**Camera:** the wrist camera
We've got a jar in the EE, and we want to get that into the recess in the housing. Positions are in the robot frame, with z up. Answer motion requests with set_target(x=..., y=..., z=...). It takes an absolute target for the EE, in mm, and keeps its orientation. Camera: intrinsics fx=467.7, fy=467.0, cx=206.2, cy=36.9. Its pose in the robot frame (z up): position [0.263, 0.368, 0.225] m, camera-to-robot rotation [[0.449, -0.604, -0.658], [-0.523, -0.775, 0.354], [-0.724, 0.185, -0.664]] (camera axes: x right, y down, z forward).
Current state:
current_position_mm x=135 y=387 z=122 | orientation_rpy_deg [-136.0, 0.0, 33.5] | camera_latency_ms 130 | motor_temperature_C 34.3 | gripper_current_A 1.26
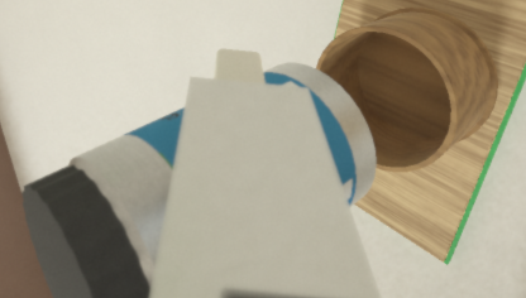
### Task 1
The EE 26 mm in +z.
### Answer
set_target(x=135, y=387, z=148)
